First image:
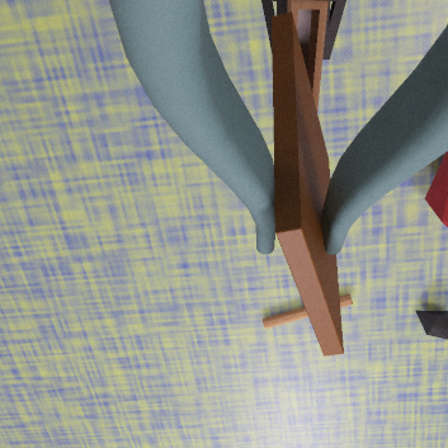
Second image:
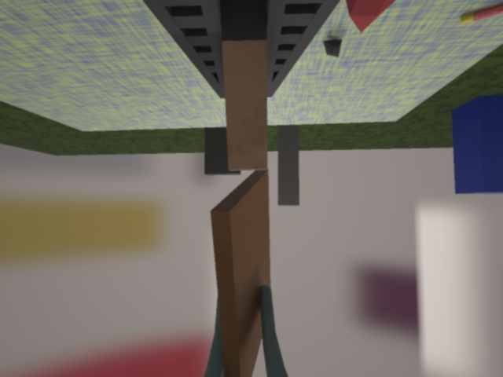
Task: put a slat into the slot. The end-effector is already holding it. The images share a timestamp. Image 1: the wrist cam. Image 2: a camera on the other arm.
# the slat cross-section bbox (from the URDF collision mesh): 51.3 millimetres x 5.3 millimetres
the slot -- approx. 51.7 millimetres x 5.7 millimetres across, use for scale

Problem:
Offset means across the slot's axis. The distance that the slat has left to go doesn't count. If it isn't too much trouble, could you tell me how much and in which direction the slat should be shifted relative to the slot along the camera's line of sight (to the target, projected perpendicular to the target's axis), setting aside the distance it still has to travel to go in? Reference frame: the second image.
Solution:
6.1 mm away from the camera
